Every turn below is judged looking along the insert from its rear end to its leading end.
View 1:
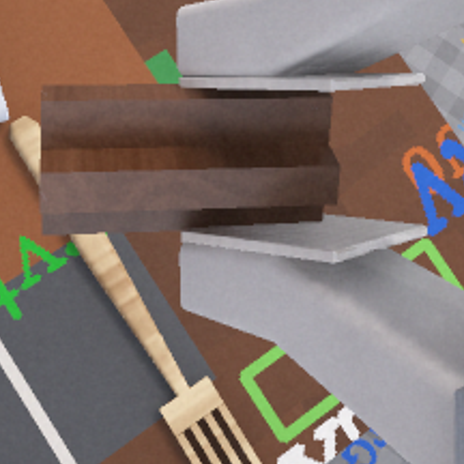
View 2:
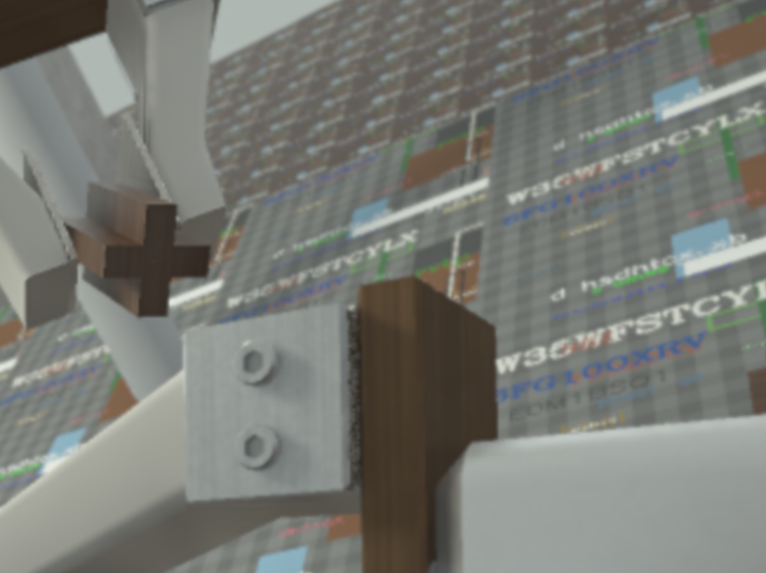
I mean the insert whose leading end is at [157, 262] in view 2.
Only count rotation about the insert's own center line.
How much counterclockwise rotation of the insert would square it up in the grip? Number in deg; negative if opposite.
-19
